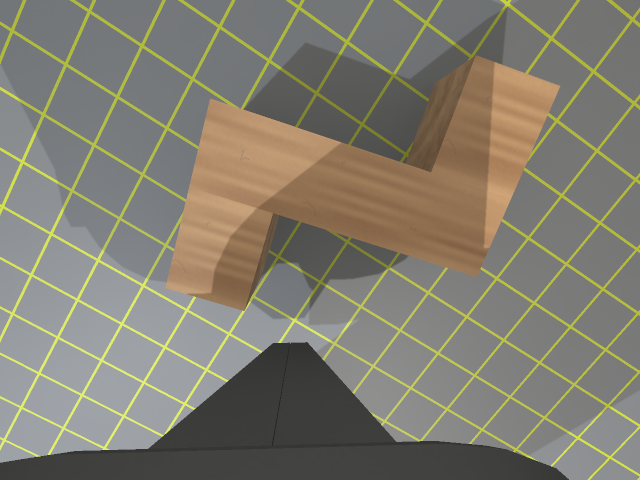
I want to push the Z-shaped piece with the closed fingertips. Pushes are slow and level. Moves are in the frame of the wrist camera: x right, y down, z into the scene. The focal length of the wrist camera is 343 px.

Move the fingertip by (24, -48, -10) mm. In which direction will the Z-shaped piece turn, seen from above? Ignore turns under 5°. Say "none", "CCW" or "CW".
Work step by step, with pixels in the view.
The push goes from (291, 354) to (373, 198).
In the view, it goes mostly up.
The center of mass is at (346, 188).
The push's line passes right of the center of mass.
Pushing up, right of the center of mass, turns it counterclockwise.
Answer: CCW

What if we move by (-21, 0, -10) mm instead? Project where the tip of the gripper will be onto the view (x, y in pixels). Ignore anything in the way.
(213, 366)
